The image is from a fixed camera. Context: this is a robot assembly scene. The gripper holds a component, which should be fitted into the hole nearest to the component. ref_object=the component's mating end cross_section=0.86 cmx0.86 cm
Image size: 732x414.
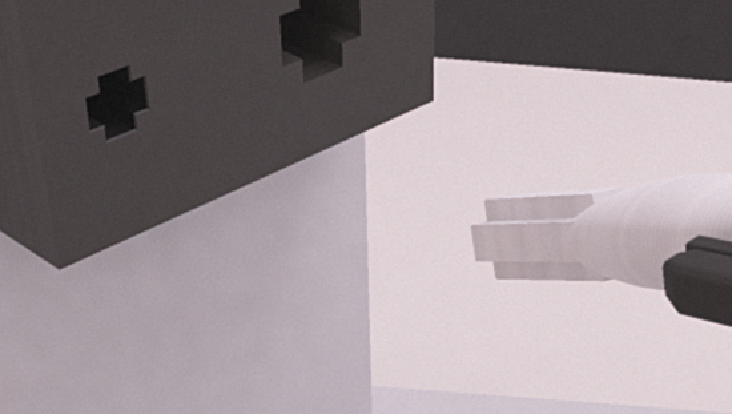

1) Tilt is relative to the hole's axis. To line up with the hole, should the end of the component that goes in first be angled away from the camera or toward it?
toward
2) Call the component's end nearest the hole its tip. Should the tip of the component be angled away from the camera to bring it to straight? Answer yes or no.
no
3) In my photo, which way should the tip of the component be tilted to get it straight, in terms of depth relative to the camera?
Toward the camera
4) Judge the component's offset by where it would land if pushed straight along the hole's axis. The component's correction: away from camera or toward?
Away from the camera.
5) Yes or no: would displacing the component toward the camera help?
No
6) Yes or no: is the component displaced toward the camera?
Yes
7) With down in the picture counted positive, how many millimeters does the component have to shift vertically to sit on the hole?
6.9 mm
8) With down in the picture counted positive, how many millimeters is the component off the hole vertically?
-6.9 mm
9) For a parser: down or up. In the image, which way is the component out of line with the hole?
up
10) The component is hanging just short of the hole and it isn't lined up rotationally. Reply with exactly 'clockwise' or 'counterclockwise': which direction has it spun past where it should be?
clockwise
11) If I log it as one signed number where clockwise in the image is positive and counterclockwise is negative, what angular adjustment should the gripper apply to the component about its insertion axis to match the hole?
-10.4°
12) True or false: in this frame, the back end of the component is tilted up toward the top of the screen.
True
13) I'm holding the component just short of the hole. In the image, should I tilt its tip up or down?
Up
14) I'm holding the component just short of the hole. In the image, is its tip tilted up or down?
Down
